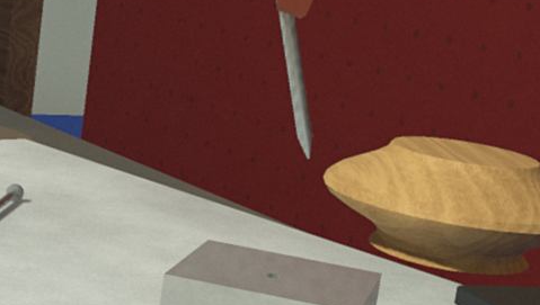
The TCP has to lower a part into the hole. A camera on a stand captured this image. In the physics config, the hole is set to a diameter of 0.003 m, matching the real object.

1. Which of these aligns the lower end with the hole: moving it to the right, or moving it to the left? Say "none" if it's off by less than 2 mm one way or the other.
Left
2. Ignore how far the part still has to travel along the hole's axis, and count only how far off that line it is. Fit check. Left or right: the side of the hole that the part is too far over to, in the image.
Right
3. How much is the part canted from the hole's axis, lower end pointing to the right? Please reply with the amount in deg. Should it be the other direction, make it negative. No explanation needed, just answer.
+17
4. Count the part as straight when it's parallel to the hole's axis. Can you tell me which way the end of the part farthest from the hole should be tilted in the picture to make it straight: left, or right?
Right
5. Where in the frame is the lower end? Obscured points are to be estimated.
(308, 158)
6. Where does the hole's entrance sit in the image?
(271, 275)
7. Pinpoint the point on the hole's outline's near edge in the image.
(271, 277)
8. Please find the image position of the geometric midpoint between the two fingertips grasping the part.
(288, 10)
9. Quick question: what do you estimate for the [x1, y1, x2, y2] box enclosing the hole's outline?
[263, 273, 280, 278]
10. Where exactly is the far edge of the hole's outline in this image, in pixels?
(272, 273)
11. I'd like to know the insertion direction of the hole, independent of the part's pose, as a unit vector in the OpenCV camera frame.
[-0.13, 0.97, 0.22]
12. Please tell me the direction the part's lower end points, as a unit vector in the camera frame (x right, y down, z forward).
[0.16, 0.97, 0.19]
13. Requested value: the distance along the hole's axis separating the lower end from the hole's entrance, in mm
22 mm
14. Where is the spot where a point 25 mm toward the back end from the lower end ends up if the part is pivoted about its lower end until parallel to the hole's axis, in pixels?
(330, 17)
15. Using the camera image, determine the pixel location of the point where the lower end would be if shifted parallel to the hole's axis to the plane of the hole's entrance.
(290, 278)
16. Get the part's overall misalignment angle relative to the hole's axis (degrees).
17 degrees
